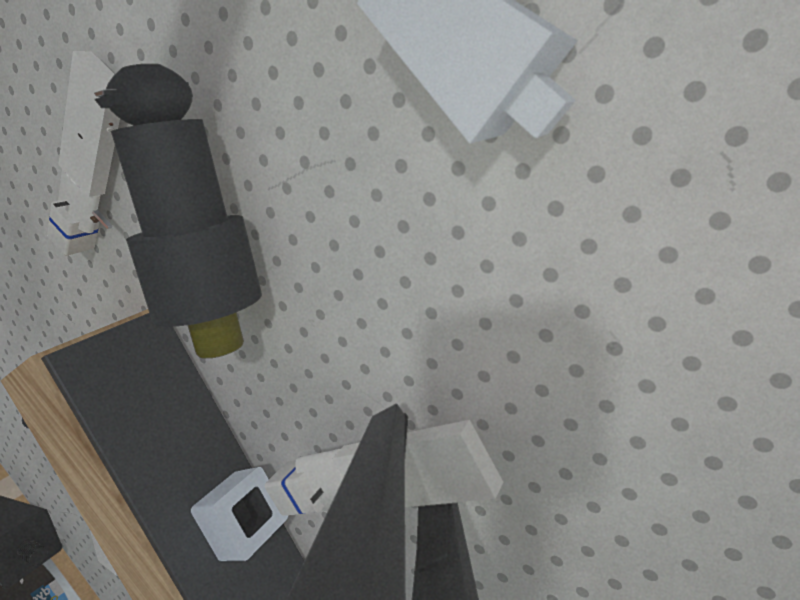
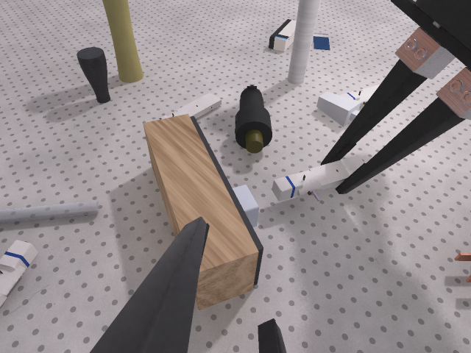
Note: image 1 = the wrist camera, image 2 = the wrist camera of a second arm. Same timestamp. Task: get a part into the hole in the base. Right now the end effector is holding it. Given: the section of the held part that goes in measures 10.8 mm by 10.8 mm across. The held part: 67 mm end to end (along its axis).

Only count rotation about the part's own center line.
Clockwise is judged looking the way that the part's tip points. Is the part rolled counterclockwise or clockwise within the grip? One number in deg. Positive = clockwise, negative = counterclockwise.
+8
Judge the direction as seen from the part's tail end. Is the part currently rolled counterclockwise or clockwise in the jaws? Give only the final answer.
clockwise
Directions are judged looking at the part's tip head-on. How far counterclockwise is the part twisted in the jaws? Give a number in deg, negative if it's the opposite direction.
+8
